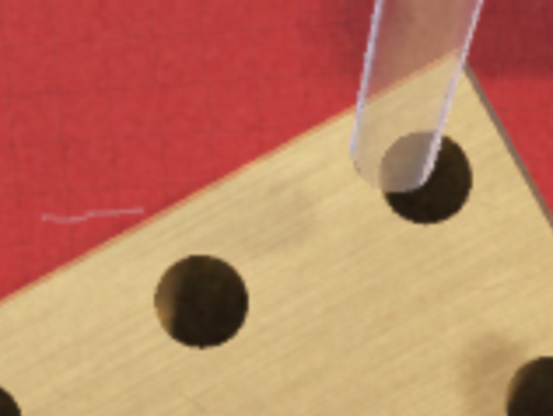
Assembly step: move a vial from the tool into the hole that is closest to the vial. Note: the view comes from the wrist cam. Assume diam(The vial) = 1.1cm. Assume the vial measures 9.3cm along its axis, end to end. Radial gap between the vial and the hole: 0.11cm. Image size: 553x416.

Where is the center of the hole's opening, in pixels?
(425, 177)
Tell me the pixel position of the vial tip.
(392, 154)
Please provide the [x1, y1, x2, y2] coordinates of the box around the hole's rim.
[379, 131, 472, 224]
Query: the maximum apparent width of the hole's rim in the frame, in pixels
94 px
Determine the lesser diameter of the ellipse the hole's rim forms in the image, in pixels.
92 px
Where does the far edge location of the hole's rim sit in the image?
(422, 130)
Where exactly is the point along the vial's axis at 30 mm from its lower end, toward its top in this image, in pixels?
(423, 22)
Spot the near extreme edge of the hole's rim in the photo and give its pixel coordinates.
(429, 224)
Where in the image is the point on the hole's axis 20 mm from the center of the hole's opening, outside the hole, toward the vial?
(422, 110)
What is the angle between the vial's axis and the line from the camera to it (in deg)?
27°
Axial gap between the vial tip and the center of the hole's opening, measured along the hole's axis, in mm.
16.3 mm
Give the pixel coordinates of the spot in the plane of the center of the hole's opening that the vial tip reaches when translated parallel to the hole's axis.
(397, 205)
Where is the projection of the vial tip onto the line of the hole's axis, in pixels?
(423, 123)
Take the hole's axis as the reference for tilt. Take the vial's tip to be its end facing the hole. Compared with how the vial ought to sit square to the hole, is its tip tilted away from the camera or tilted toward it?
Toward it
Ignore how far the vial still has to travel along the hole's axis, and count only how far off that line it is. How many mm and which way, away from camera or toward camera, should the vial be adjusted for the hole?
3.7 mm away from the camera.
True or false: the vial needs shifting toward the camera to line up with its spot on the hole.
False
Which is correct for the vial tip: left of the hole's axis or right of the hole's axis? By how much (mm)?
left, 4.3 mm
